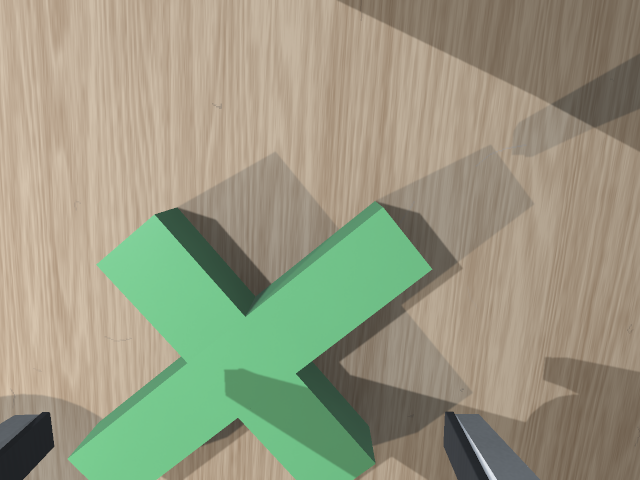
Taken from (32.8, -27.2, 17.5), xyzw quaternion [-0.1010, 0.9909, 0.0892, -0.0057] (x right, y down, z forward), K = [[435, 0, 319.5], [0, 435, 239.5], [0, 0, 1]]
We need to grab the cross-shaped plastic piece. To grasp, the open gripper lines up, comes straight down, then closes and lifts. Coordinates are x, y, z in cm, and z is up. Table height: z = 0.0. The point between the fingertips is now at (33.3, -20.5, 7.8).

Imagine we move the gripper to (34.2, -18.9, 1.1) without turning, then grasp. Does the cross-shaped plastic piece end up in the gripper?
Yes.

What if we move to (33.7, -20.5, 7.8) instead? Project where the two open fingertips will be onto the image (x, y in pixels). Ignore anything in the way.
(34, 425) and (425, 424)
